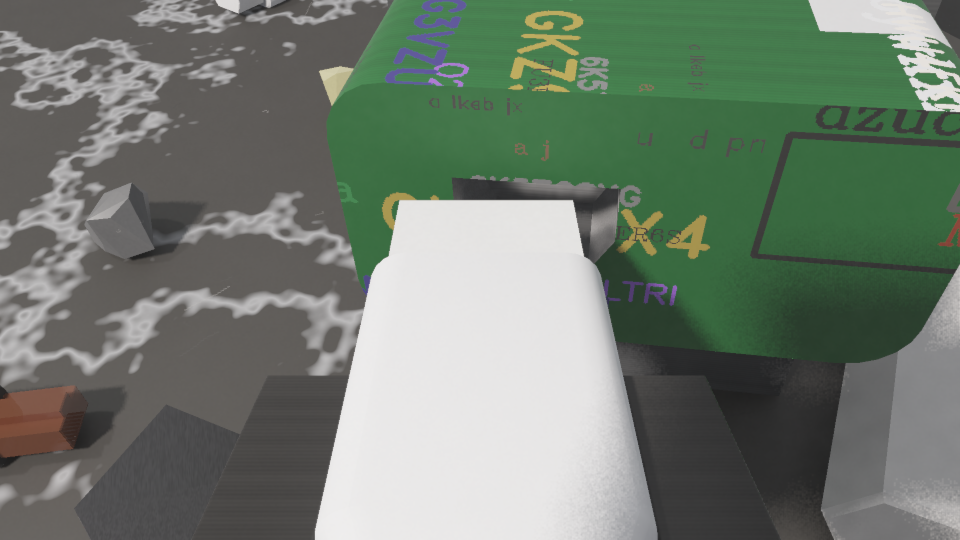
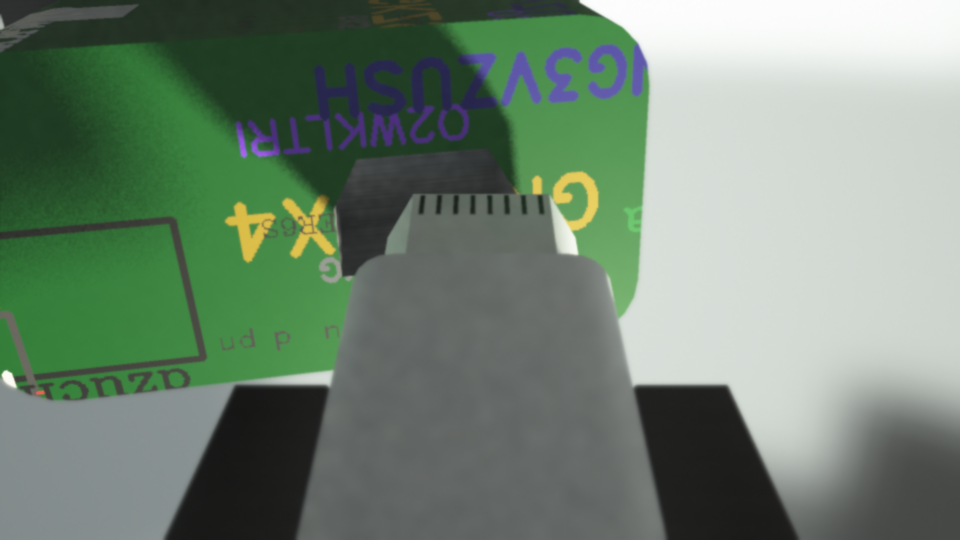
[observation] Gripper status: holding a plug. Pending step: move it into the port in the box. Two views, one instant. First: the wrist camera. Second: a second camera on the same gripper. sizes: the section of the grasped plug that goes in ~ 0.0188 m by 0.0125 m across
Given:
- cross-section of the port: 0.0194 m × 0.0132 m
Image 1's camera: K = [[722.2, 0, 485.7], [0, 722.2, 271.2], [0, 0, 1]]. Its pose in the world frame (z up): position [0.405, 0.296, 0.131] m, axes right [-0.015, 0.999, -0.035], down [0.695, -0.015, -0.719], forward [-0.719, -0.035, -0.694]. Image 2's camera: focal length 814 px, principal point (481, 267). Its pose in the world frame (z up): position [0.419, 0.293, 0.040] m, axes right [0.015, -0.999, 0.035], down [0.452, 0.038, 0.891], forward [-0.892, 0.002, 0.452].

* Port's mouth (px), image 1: (534, 227)
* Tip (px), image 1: (486, 247)
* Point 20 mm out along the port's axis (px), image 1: (512, 355)
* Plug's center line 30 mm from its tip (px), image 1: (486, 454)
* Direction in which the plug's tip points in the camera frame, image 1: [0.00, -0.58, 0.81]
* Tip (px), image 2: (481, 246)
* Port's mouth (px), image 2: (427, 212)
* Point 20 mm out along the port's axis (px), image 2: (450, 302)
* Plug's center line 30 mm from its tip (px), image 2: (481, 480)
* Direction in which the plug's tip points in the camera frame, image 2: [0.00, -0.58, 0.81]
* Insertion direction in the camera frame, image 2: [-0.16, -0.44, 0.88]
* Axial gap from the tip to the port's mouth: 6 mm
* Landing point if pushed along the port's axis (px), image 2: (472, 222)
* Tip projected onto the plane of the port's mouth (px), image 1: (494, 213)
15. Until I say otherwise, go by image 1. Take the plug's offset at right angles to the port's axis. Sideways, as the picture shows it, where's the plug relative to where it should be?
Too far left
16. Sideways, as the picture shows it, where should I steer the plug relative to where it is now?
Further right
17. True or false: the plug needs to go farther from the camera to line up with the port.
True
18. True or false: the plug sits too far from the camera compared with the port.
False
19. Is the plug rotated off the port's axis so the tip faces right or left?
Left
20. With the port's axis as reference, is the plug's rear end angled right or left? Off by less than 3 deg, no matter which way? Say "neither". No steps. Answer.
Right
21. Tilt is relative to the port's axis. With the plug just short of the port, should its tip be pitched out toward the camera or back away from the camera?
Out toward the camera
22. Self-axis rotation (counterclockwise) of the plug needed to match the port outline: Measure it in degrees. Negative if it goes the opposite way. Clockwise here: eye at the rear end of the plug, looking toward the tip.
+1
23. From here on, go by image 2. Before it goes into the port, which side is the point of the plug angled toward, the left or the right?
It's angled toward the right.
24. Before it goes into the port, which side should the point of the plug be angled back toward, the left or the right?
It should be angled back toward the left.
